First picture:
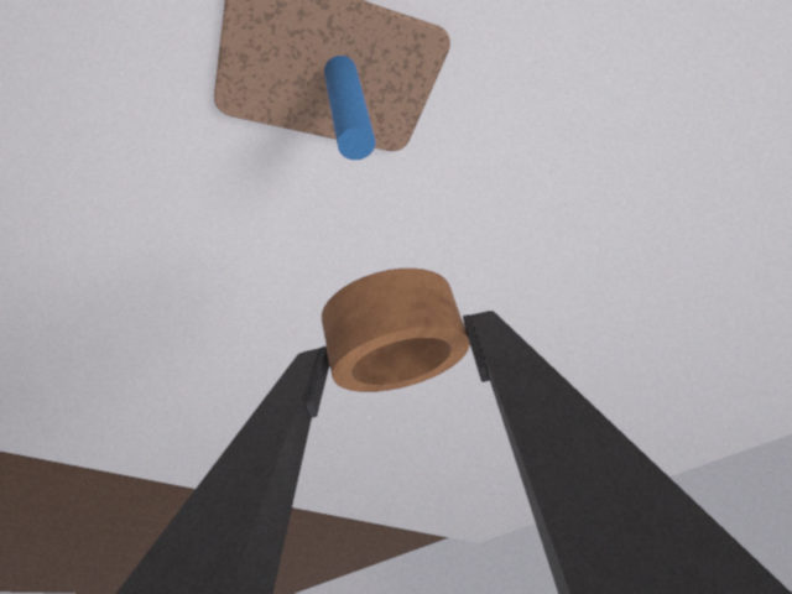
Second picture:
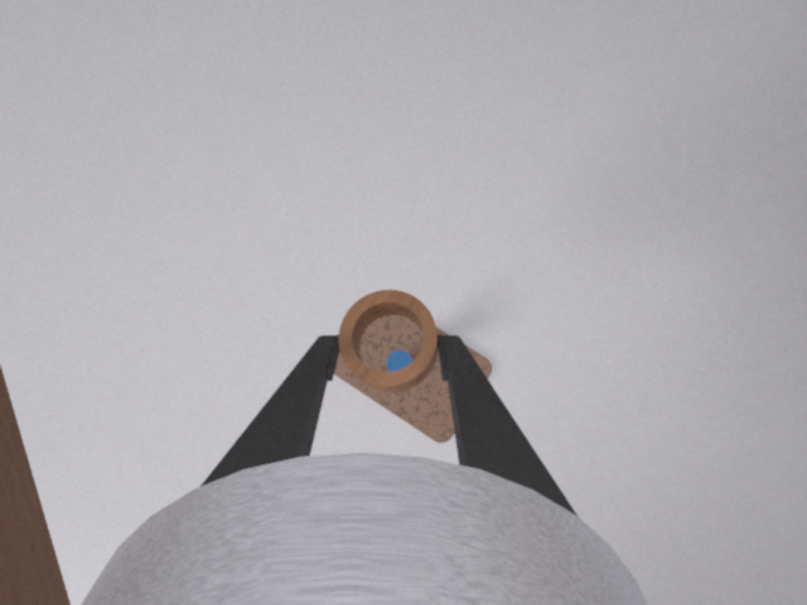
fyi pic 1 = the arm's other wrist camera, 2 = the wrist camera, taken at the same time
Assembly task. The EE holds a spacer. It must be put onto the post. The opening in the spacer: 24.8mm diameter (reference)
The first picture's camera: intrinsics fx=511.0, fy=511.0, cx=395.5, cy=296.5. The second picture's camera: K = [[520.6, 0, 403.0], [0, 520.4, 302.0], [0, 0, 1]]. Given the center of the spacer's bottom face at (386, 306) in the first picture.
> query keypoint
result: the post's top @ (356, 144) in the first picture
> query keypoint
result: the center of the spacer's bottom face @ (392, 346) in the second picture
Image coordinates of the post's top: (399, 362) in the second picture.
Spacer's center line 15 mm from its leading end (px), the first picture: (400, 358)
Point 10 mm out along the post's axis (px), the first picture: (360, 162)
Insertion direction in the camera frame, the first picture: [-0.18, -0.77, 0.61]
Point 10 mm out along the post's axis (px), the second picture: (398, 361)
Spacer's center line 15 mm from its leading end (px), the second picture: (387, 337)
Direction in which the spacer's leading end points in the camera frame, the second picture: [0.09, 0.30, 0.95]
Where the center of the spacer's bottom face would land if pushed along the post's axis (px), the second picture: (402, 357)
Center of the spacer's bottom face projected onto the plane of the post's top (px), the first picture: (353, 152)

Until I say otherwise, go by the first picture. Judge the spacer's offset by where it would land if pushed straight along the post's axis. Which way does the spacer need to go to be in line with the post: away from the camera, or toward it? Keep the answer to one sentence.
It needs to go toward the camera.

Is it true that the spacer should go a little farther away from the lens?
No

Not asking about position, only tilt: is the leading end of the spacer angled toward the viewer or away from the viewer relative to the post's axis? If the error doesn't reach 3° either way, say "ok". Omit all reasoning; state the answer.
Toward

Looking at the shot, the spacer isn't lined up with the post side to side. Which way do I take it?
Right

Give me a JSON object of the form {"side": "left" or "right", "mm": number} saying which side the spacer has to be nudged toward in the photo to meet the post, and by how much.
{"side": "right", "mm": 1}
